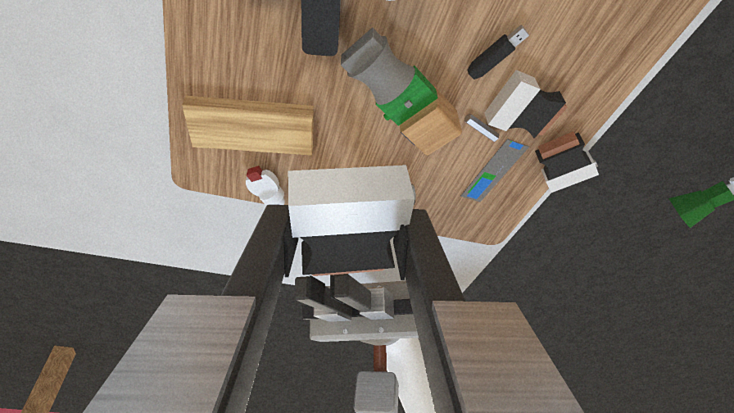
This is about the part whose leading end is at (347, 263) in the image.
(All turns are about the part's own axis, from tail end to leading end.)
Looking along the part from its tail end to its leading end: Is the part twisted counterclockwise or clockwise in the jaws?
counterclockwise
